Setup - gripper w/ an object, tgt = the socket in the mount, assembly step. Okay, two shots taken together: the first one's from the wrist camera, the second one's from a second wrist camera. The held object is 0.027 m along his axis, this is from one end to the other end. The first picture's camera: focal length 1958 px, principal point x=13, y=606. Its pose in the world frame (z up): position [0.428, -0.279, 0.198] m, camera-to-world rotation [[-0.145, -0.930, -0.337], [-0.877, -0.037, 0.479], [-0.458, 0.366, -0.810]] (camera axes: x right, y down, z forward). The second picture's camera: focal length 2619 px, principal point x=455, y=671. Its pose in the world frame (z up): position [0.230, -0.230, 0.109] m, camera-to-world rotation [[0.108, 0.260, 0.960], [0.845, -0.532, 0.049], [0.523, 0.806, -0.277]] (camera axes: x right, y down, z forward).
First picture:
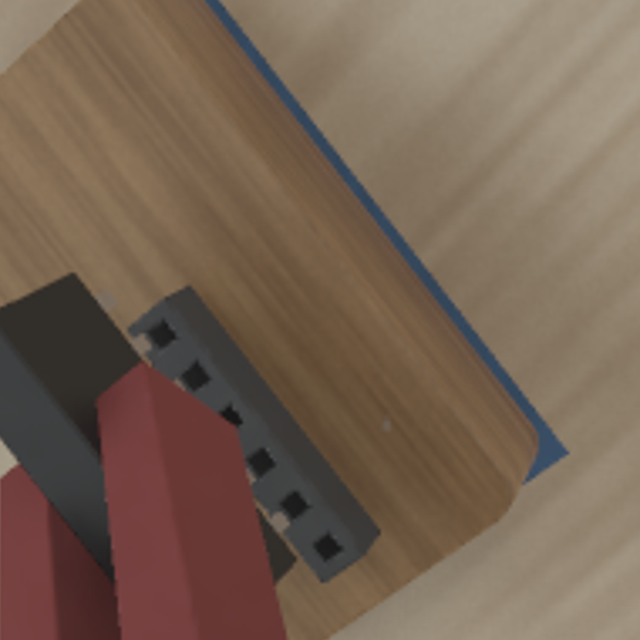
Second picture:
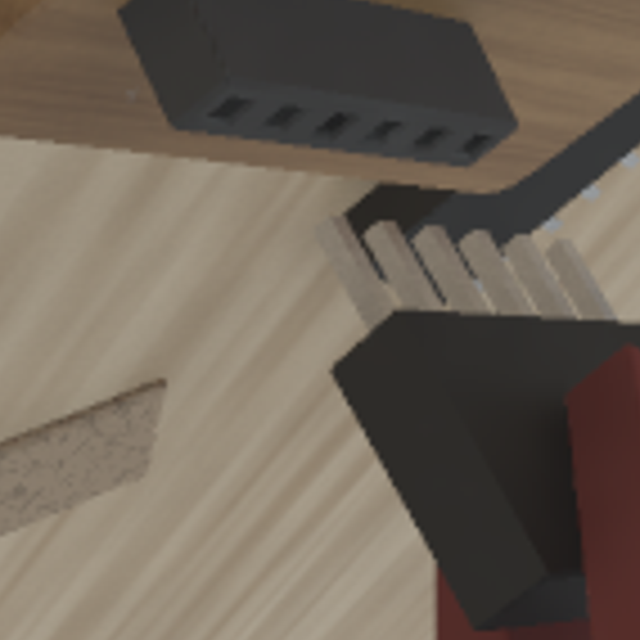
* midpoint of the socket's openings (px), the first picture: x=244, y=442
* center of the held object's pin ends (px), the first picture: x=193, y=411
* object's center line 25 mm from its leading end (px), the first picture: x=91, y=488
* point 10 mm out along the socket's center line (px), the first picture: x=217, y=465
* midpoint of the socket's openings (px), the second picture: x=359, y=130
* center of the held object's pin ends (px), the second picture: x=449, y=235
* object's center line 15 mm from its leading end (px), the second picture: x=563, y=431
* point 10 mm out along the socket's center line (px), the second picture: x=425, y=268
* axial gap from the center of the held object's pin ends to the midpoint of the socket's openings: 7.1 mm
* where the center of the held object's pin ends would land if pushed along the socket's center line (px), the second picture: x=403, y=140
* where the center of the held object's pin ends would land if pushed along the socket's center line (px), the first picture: x=213, y=397
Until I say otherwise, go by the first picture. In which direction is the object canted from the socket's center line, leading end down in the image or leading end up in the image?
up
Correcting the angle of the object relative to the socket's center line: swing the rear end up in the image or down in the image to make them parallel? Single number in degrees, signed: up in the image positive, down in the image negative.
+3
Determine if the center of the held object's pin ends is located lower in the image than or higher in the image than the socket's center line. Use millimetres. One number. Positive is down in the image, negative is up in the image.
-4.1
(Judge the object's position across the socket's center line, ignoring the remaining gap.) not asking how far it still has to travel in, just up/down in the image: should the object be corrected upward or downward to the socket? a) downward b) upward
a
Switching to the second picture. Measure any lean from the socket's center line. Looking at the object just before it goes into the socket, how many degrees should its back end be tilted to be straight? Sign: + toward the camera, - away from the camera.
-3°
